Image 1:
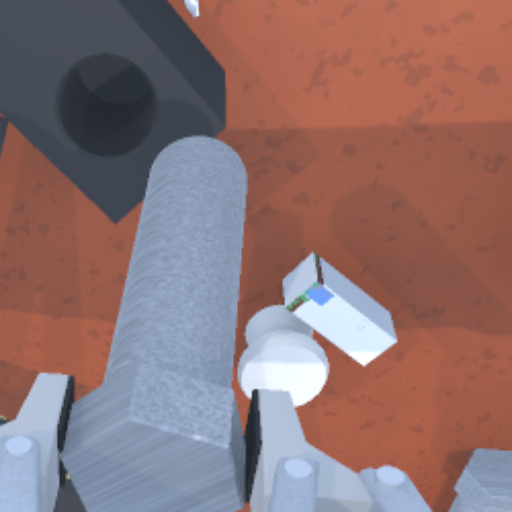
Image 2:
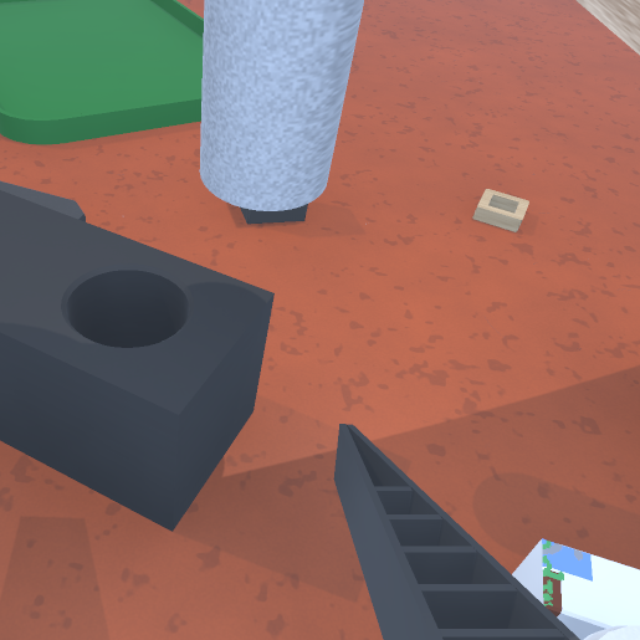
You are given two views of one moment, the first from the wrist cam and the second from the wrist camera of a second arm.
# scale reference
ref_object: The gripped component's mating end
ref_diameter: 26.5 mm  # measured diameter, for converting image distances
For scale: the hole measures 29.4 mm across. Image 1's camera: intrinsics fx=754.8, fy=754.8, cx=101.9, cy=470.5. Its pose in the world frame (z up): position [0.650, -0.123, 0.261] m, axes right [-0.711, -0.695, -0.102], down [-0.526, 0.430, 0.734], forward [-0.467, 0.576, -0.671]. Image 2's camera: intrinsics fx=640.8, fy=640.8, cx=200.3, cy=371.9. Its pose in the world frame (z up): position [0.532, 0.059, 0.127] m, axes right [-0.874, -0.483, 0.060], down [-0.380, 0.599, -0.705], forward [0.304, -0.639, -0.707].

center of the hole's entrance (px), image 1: [106, 110]
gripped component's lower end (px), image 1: [197, 183]
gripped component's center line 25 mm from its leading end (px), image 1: [189, 237]
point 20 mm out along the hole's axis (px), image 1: [99, 139]
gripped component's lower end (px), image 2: [263, 172]
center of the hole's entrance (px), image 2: [128, 302]
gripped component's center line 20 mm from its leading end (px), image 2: [274, 76]
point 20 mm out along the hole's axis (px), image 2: [126, 230]
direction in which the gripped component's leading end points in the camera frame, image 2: [-0.03, 0.64, 0.77]
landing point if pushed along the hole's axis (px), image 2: [245, 300]
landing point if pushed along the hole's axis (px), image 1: [199, 129]

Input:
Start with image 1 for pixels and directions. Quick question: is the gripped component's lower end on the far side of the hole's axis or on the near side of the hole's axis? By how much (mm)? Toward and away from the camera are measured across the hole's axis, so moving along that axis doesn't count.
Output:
2.0 mm to the far side

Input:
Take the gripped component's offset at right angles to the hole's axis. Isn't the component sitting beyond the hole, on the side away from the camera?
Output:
Yes

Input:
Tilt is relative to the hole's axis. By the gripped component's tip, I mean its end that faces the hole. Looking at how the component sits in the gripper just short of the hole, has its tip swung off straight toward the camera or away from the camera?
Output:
Its tip has swung 5° toward the camera.

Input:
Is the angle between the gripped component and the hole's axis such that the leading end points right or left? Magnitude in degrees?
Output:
3° right

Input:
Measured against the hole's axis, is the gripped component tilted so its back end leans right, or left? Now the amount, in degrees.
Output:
3° left
